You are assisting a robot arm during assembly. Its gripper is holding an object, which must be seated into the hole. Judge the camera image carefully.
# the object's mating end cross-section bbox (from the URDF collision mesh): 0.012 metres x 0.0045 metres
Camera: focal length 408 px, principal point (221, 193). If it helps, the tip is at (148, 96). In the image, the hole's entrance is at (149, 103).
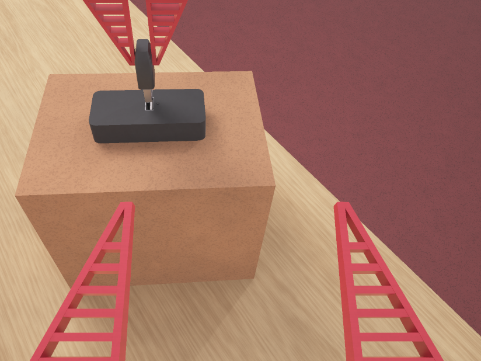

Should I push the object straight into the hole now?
Yes. It's lined up and straight, so push it straight in.

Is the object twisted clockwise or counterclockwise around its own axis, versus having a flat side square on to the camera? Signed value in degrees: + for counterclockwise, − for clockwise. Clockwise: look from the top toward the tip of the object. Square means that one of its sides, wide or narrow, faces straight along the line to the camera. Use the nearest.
-6
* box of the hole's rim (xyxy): [145, 97, 153, 110]
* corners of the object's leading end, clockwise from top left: (145, 90), (152, 90), (152, 102), (144, 102)
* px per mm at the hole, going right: 1.6
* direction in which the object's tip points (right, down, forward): [-0.04, 0.61, 0.79]
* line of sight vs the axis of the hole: 50°
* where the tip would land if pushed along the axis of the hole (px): (149, 103)
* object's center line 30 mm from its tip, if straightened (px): (143, 54)
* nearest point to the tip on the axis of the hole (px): (148, 96)
